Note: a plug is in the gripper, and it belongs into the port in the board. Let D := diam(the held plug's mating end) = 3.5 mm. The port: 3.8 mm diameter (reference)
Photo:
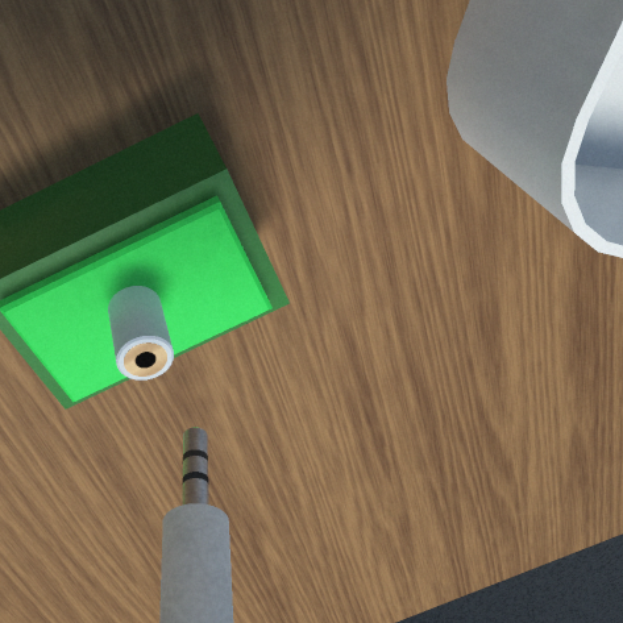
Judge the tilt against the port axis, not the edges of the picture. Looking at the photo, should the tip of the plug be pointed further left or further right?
It should be pointed further left.
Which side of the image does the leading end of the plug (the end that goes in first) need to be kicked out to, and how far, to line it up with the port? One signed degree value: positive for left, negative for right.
12°
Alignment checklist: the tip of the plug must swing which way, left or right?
left
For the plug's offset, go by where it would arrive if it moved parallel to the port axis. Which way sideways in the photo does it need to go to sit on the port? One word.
left
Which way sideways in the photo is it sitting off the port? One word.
right
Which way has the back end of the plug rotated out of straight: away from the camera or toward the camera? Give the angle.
Away from the camera, 4°
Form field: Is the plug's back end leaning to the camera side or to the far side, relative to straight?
The back end leans 4° to the far side.
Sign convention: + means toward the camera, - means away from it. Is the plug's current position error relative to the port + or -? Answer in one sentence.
The error is +.
